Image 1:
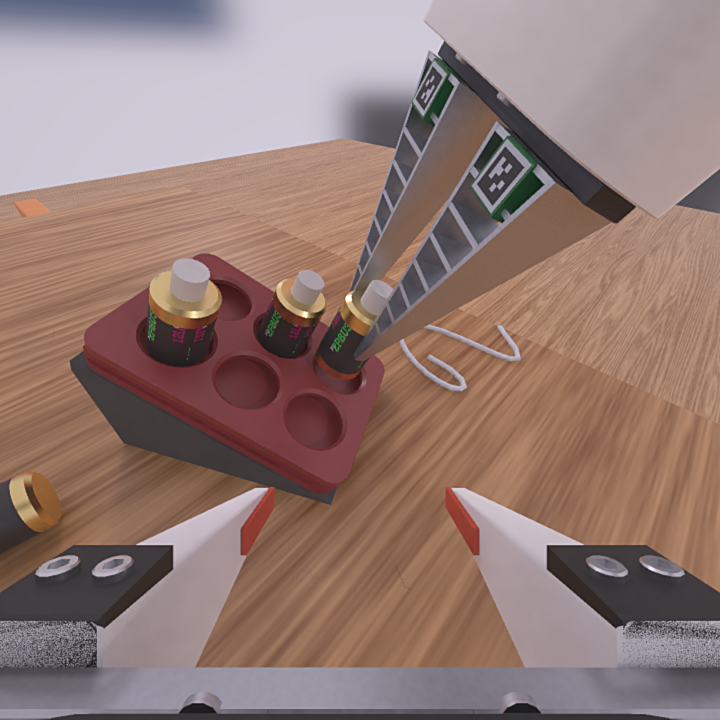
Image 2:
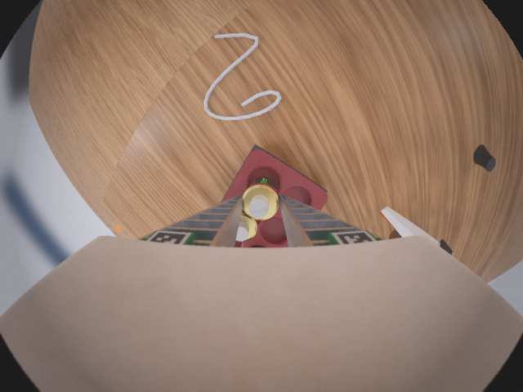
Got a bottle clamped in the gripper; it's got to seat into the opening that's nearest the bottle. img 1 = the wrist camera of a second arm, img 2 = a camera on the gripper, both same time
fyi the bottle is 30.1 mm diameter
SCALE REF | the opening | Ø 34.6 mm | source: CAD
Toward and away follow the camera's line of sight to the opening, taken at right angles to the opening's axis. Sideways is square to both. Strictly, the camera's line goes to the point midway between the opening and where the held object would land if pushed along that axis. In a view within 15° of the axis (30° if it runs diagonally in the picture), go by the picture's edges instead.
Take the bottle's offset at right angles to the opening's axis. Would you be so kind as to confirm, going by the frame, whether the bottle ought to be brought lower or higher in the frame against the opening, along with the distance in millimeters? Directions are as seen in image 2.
Higher, 5 mm

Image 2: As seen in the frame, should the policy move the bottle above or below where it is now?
Above

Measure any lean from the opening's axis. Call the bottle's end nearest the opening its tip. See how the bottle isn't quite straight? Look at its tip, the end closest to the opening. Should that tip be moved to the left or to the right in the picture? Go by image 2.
Left

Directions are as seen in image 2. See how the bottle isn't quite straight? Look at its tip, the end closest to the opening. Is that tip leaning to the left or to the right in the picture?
Right
